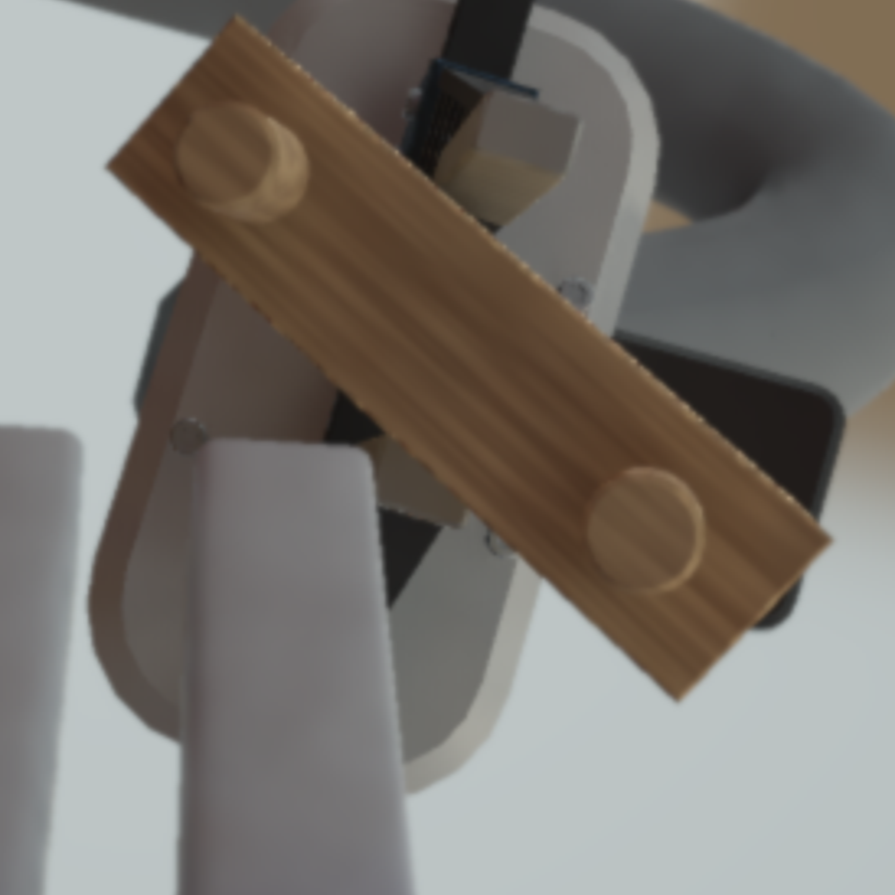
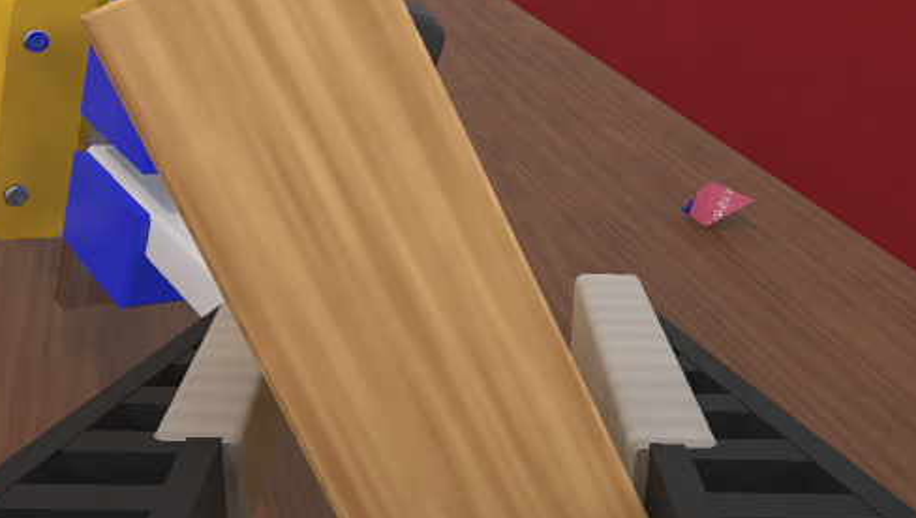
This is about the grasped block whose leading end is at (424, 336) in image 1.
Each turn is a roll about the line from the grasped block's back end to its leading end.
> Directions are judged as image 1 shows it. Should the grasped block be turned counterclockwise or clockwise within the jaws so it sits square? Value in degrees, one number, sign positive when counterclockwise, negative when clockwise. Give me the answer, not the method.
26
